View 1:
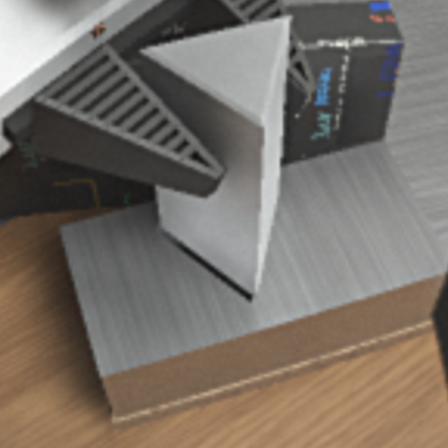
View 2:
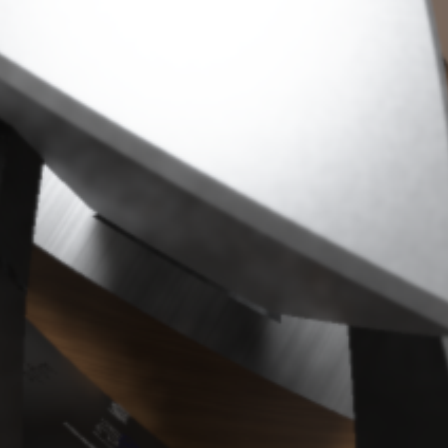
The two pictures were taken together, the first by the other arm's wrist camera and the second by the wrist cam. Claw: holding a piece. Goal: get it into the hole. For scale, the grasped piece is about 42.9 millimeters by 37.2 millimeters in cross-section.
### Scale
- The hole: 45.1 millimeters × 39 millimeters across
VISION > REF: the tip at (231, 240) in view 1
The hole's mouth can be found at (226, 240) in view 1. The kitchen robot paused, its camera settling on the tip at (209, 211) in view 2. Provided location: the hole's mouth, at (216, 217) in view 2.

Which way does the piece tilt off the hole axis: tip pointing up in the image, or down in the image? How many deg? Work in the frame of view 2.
0°

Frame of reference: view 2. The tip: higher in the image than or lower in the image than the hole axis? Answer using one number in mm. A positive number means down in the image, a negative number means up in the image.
-1.3

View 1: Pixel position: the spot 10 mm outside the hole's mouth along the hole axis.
(225, 224)

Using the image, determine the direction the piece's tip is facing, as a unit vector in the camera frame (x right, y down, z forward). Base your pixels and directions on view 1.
[0.02, 0.53, 0.85]

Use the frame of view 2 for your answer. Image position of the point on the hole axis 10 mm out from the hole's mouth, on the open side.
(219, 210)

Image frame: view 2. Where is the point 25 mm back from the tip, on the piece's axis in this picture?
(216, 189)

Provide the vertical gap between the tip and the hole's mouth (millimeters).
0.1

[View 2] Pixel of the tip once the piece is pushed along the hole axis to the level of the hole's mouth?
(209, 211)

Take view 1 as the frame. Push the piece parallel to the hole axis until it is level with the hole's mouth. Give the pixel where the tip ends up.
(231, 240)
